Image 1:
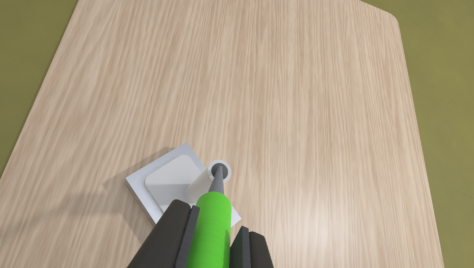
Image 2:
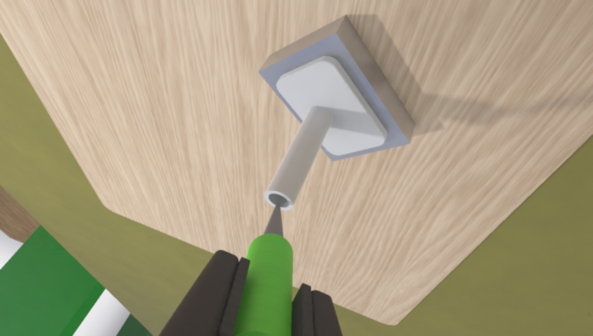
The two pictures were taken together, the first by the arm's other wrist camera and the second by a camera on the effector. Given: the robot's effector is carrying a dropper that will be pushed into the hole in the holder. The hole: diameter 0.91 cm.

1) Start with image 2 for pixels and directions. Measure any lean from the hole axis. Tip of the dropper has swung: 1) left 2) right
1
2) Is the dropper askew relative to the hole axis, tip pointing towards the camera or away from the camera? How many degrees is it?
42° away
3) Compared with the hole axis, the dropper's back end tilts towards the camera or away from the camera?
Towards
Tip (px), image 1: [220, 167]
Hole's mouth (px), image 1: [219, 171]
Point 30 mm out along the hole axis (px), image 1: [241, 152]
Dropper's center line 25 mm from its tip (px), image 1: [217, 187]
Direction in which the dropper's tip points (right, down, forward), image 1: [0.00, -0.23, 0.97]
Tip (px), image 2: [278, 204]
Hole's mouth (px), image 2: [278, 200]
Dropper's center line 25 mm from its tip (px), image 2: [274, 228]
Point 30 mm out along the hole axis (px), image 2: [246, 266]
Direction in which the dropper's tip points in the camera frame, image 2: [0.00, -0.23, 0.97]
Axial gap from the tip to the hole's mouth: 0.7 mm
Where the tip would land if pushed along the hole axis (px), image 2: [278, 203]
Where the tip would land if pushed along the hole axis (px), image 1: [219, 167]
